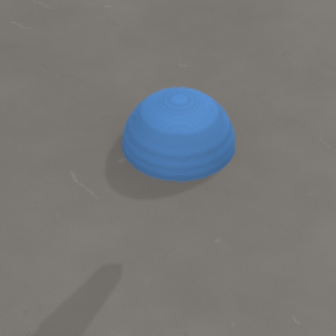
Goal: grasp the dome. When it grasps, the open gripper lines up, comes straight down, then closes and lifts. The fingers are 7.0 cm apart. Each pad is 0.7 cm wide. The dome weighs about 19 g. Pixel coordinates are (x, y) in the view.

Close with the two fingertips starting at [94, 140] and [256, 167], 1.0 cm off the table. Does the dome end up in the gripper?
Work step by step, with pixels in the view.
Way in: clear.
The fingers overlap it by 1.0 cm from their tips.
They meet a corner or a slope.
That's too steep for friction to hold.
Answer: No
